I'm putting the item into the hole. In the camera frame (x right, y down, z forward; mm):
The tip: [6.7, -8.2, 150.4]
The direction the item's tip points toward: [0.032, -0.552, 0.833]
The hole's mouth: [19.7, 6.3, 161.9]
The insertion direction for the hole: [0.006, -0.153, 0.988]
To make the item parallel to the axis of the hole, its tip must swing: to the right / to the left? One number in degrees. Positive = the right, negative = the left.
-1.5
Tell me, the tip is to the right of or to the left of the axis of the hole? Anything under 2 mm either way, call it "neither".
left
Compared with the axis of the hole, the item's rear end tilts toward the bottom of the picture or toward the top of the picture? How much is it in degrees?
down, 24.7°
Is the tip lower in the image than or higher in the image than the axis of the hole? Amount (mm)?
higher, 16 mm
